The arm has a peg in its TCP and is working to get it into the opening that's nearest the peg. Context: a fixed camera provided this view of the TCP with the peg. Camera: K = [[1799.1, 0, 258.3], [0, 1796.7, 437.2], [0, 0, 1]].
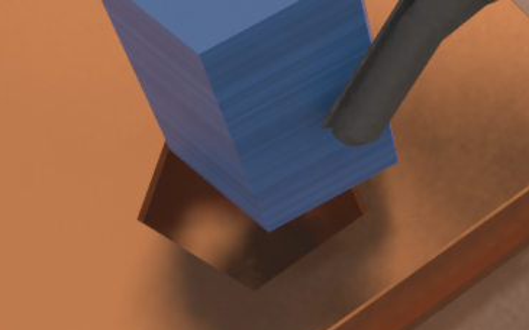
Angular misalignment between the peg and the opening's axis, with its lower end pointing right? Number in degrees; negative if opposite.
9

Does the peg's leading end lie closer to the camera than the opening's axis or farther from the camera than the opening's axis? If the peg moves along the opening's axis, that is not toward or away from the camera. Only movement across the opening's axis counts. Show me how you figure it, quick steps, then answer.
Lower end at (288,122), opening at (251,182)
Gap along the axis ≈ 8.8 mm
Pushed straight in, it lands at (289,153)
Its miss has a component of 27.9 px farther from the camera
Scale that way ≈ 5.93 px/mm
Offset = 27.9 / 5.93 = 4.7 mm
So: Farther

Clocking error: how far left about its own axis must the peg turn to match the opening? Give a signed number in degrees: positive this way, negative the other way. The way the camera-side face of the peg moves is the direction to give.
-11

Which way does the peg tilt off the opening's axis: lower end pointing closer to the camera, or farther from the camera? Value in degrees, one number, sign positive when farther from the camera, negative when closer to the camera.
0
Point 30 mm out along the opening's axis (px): (244,70)
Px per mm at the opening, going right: 6.8
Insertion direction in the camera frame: [0.02, 0.36, 0.93]
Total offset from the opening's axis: 7.4 mm
